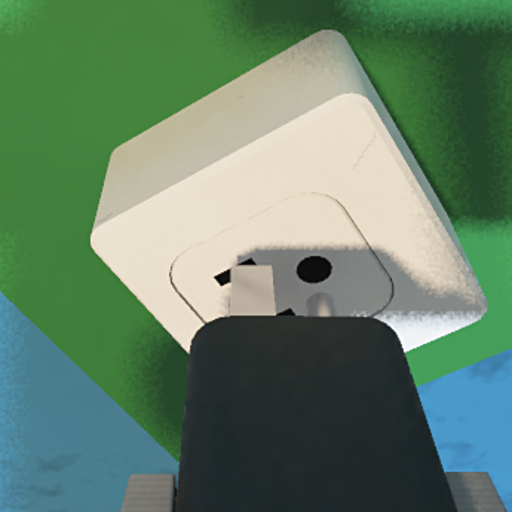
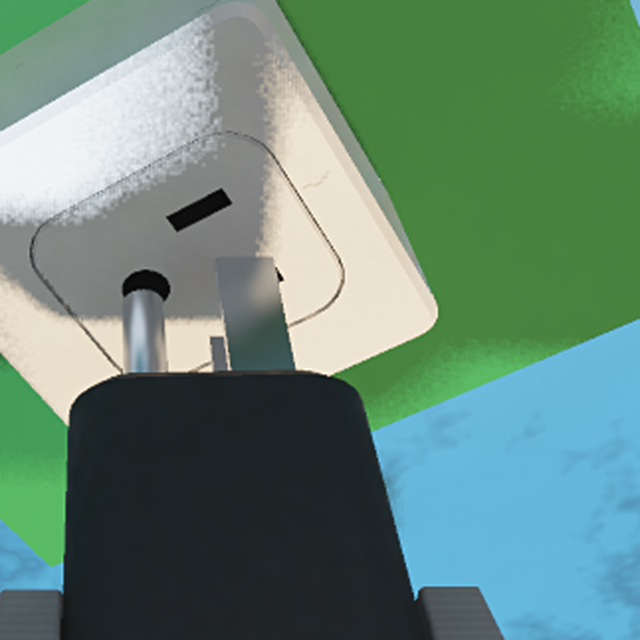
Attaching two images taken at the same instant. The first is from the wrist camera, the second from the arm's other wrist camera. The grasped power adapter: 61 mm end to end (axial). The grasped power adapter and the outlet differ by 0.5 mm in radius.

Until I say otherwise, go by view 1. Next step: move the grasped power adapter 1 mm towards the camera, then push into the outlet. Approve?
No. That move goes the wrong way. Swing the grasped power adapter's rear end 7.7 deg away from the camera, pivoting on its tip. Twist it 32.0 deg counterclockwise, as seen from its rear end. Shift the grasped power adapter 1 mm away from the camera. Then slide it straight in.

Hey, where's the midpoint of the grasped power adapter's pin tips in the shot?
(283, 303)

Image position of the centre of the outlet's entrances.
(282, 284)

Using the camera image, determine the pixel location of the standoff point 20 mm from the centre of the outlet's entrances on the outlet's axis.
(293, 379)

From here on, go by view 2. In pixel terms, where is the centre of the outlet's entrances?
(188, 268)

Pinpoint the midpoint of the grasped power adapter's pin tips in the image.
(194, 300)

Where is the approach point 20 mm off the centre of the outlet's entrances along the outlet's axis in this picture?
(199, 388)

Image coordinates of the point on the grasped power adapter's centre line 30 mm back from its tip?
(220, 546)

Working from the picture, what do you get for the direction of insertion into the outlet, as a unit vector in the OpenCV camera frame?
[0.00, -0.51, 0.86]

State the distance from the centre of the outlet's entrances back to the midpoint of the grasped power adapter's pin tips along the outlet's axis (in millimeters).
5 mm

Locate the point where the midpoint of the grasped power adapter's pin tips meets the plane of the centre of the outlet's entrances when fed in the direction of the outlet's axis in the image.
(191, 273)

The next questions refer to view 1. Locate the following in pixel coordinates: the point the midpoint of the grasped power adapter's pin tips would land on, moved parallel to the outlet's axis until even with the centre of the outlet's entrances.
(280, 281)

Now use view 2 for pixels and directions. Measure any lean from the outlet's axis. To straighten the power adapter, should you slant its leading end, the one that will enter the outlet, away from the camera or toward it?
away

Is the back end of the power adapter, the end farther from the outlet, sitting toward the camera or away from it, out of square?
Away from it
